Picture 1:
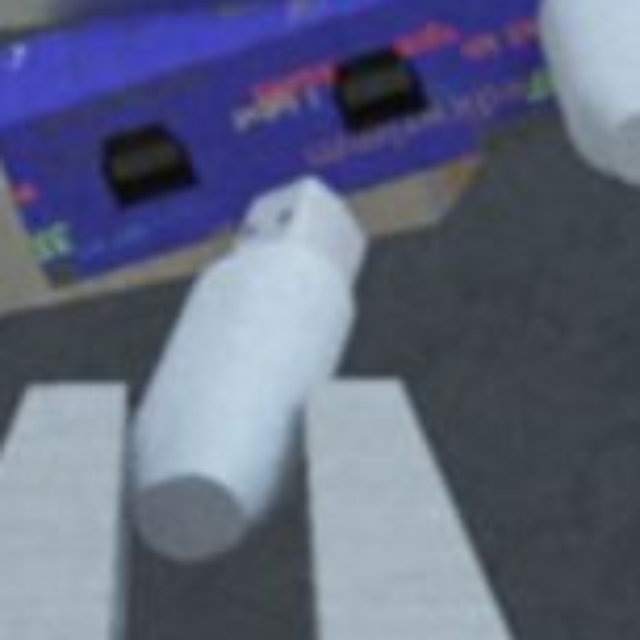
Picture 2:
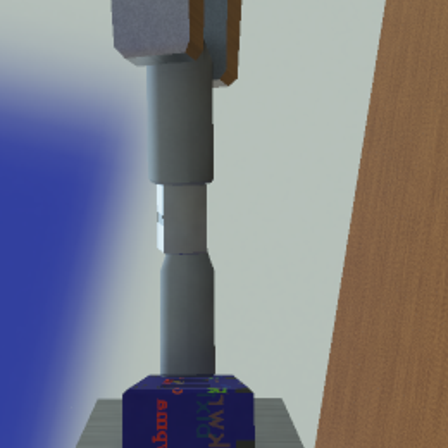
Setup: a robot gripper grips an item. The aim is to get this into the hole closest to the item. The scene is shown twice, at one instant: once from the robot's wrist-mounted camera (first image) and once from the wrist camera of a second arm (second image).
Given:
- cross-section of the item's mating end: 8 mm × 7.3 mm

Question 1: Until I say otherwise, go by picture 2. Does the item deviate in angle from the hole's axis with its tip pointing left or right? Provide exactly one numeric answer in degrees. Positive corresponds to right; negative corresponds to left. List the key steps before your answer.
Tip at (181, 250)
30 mm back along its center line: (179, 77)
If it were straight, that would be at (181, 82)
The difference has a component of 1.9 px left
At about 5.69 px/mm, that's 1.9 / 5.69 = 0.3 mm
Its tail end leans asin(0.3 / 30) = 1° that way, so its tip points right
Answer: +1

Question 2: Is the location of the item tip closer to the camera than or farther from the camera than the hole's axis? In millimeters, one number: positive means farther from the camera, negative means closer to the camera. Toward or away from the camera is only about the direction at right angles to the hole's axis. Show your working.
Picture 2: tip at (181, 250), hole at (186, 380)
Picture 1: tip at (305, 222), hole at (376, 89)
Let g be the gap along the axis, d the offset away from picture 2's camera, and s the offset to the right in picture 2
s ≈ -0.9 mm
In picture 2 it looks 21.8 mm out along the axis: 1.0 g + 0.03 d = 21.8
In picture 1 it looks -7.5 mm across the axis (right is positive): 0.98 d + 0.2 s = -7.5
Solving: g = 22.0 mm, d = -7.5 mm
Answer: -7.5

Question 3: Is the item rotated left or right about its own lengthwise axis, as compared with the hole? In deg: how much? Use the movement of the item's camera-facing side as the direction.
12 degrees right

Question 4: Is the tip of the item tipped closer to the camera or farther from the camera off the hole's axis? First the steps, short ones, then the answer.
If it were straight, the item would be seen about 95° from end-on
It's seen about 80° from end-on
Its tail end leans 95 - 80 = 15° closer to the camera, so its tip points farther from the camera
Answer: Farther
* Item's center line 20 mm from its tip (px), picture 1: (250, 362)
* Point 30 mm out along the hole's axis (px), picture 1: (399, 249)
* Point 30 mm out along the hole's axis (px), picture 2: (186, 210)
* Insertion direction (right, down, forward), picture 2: [0.01, 0.97, -0.23]
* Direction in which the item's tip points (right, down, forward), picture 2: [0.01, 1.00, 0.04]
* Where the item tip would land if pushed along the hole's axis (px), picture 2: (181, 382)
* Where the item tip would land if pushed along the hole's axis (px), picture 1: (297, 106)
